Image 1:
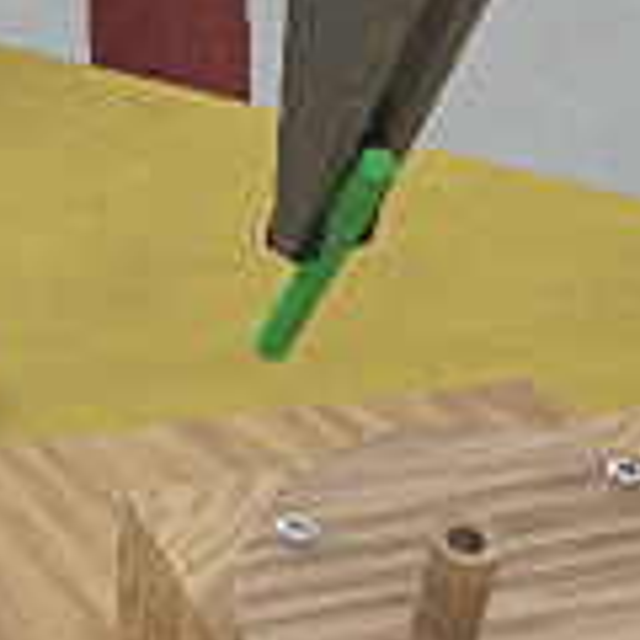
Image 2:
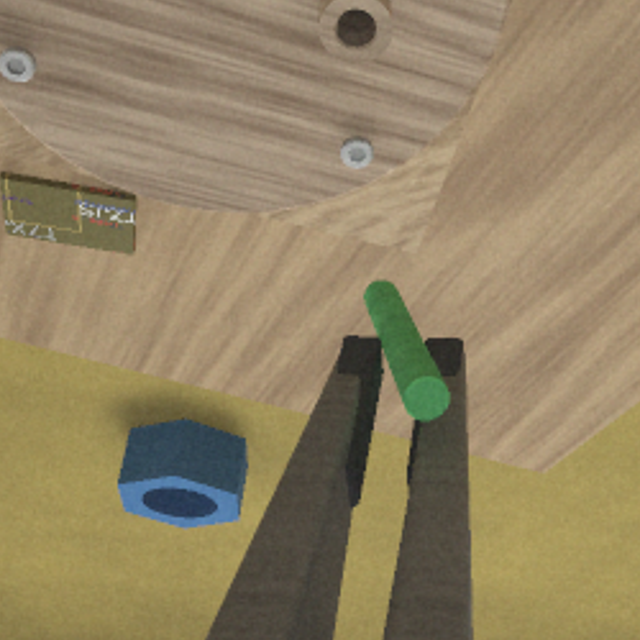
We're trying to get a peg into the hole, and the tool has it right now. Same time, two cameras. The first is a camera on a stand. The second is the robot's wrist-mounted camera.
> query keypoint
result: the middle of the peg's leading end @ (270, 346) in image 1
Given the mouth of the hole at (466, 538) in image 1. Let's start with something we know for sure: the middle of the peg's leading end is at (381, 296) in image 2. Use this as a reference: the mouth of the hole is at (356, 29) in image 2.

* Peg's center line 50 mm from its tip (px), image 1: (377, 167)
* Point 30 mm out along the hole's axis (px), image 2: (360, 114)
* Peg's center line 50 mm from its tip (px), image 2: (425, 396)
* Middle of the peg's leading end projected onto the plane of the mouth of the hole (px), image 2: (379, 269)
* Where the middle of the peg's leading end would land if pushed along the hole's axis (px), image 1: (262, 387)

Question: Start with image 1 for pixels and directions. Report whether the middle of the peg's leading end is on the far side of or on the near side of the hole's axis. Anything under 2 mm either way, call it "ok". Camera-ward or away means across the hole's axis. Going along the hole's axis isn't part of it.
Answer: Far side

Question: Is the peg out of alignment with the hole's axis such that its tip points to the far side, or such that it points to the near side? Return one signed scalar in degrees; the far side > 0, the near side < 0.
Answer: 16

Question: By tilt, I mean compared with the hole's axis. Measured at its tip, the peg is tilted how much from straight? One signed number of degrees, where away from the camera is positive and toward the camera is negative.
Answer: +16°
